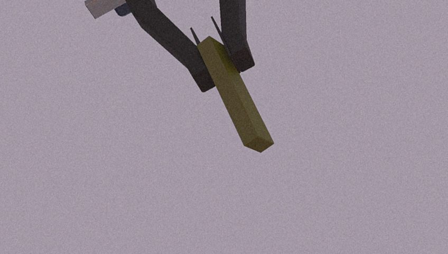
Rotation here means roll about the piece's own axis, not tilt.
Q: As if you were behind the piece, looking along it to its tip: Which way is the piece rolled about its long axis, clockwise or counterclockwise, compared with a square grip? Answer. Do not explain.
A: Clockwise
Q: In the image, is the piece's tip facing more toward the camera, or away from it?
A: Toward
